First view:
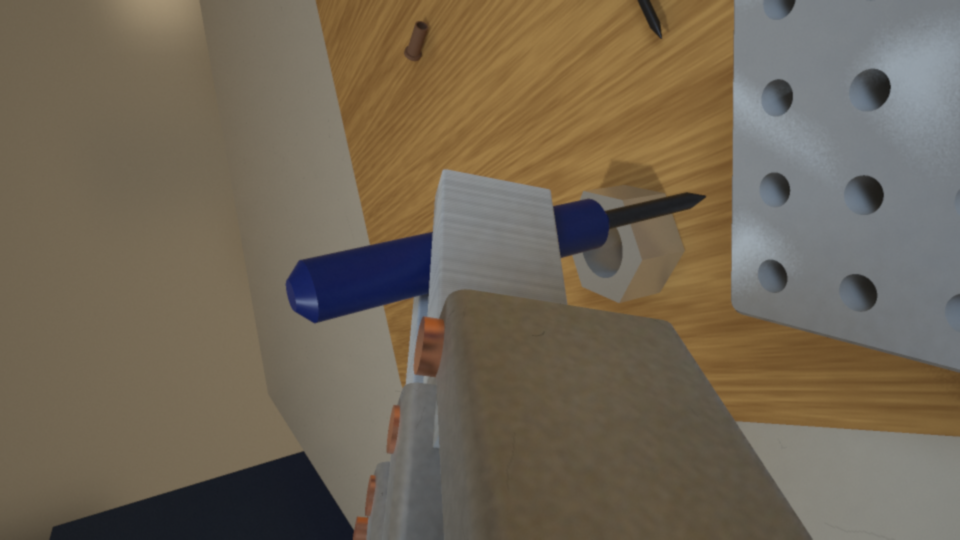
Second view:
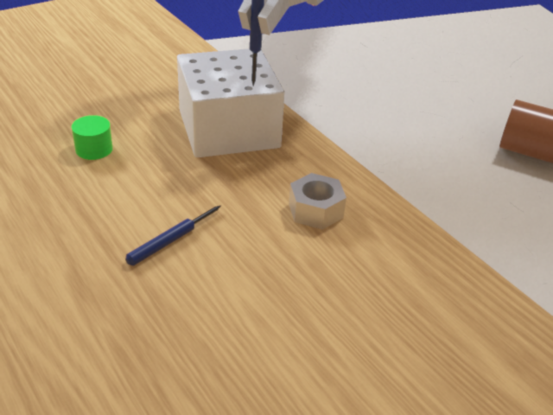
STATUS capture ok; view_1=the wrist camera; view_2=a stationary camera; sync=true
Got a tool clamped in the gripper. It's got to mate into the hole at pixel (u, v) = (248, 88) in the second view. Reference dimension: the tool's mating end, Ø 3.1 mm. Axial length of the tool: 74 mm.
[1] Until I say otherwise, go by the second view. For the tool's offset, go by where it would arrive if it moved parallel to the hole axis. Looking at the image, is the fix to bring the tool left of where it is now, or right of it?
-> The fix is to bring it left.
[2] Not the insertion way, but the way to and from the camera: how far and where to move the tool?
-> 8 mm farther from the camera
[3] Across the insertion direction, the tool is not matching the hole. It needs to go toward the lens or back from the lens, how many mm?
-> Back from the lens, 8 mm.
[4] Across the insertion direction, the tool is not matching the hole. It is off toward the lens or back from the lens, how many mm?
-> Toward the lens, 8 mm.
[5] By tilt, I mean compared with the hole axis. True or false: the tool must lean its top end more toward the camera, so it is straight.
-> True
